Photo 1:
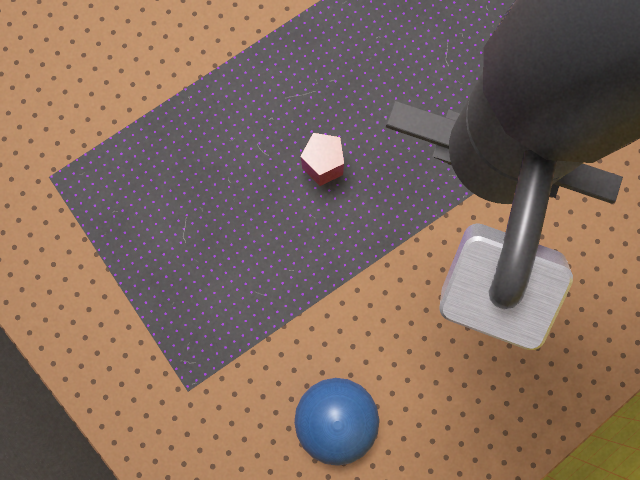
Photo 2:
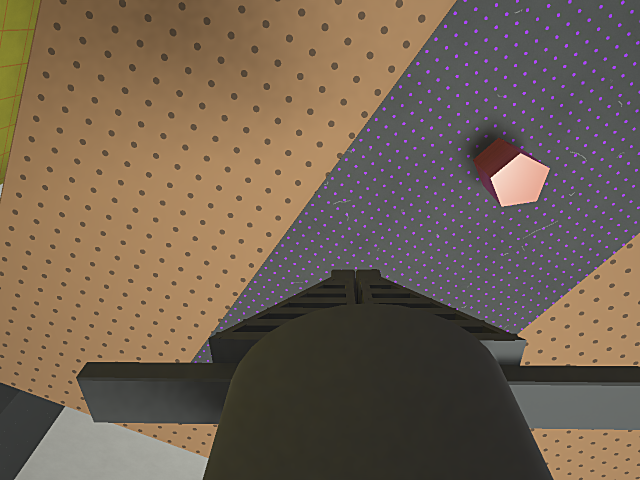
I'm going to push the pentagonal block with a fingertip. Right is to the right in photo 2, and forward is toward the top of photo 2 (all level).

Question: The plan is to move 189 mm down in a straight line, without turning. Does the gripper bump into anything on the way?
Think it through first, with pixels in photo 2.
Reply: Path of the gripper's tip: (355, 279) to (344, 140)
Height above the table: 184 mm to -6 mm
After 185 mm, a finger hits the table at (346, 136).
Answer: Yes.
